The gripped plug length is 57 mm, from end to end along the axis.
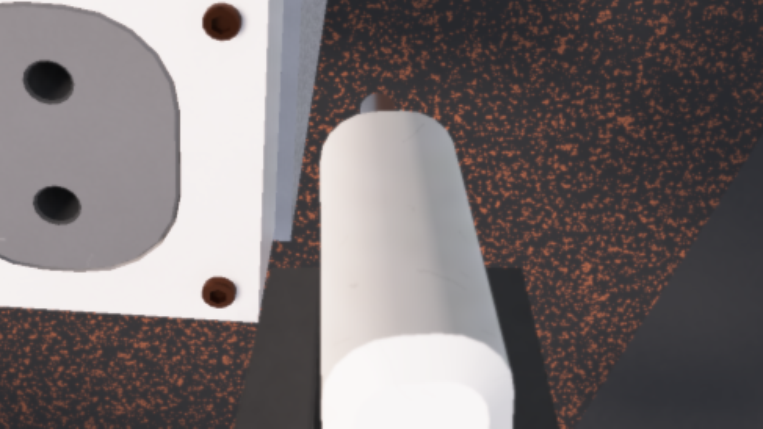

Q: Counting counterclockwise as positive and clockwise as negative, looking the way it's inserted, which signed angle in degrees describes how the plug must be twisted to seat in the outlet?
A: -4.7°
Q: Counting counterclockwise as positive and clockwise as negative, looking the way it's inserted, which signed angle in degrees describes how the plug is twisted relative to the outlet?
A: 4.7°
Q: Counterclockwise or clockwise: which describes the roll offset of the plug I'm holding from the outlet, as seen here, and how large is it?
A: Counterclockwise, 4.7°.
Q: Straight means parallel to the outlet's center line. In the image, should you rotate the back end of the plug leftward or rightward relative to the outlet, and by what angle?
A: Leftward, 3.1°
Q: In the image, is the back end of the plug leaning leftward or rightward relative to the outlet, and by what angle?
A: Rightward, 3.1°
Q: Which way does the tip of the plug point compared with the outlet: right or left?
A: Left
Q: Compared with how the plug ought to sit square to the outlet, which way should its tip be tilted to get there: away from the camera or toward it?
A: Toward it
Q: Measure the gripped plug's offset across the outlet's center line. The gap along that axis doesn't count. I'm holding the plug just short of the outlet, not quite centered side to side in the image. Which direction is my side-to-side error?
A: Rightward.
